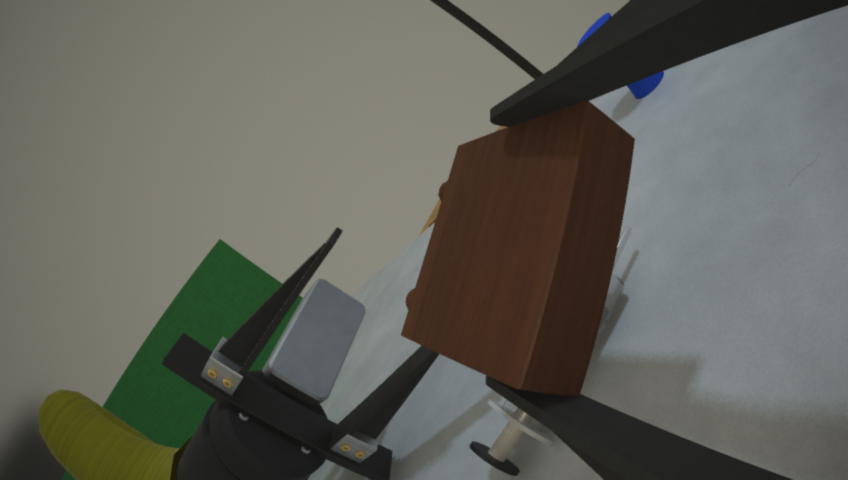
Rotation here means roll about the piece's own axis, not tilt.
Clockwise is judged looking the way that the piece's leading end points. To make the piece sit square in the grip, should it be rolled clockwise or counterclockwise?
Counterclockwise
